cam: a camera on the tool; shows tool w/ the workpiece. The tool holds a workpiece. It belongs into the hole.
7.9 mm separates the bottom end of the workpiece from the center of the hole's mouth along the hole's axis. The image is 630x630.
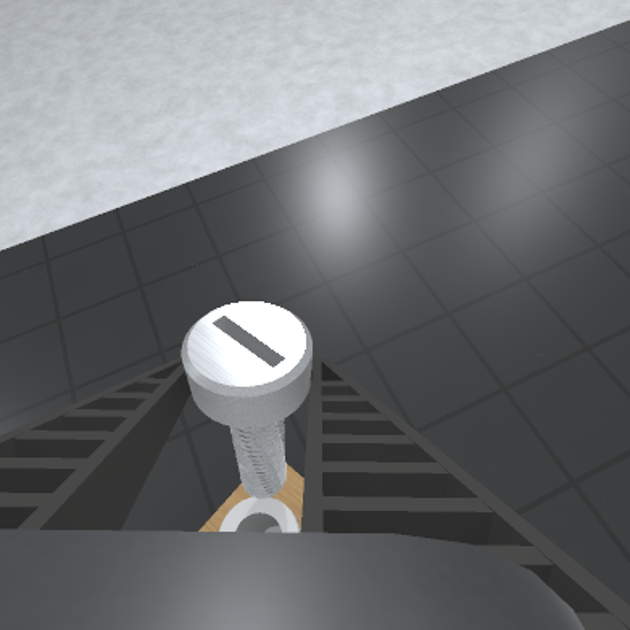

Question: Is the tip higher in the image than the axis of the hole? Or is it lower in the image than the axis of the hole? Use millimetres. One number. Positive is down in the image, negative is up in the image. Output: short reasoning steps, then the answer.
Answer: Tip at (263, 477), hole at (258, 538)
Gap along the axis ≈ 7.9 mm
Pushed straight in, it lands at (267, 482)
Its miss has a component of 56.1 px up in the image
Scale that way ≈ 2.94 px/mm
Offset = 56.1 / 2.94 = 19.1 mm
Answer: -19.1
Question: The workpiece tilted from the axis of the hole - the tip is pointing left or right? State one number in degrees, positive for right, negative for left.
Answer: -7
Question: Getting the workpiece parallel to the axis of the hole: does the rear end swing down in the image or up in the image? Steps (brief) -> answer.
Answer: Tip at (263, 477)
50 mm back along its center line: (253, 392)
If it were straight, that would be at (225, 434)
The difference has a component of 44.5 px up in the image
At about 3.68 px/mm, that's 44.5 / 3.68 = 12.1 mm
Its rear end leans asin(12.1 / 50) = 14° that way, so its tip points down in the image
Answer: down
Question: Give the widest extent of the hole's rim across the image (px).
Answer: 54 px
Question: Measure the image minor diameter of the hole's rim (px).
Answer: 48 px
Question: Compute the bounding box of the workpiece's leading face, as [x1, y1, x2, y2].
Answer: [243, 459, 284, 497]
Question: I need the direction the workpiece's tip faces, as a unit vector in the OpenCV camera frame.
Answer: [-0.05, 0.67, 0.74]
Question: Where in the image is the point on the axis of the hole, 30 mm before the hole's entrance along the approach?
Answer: (236, 528)
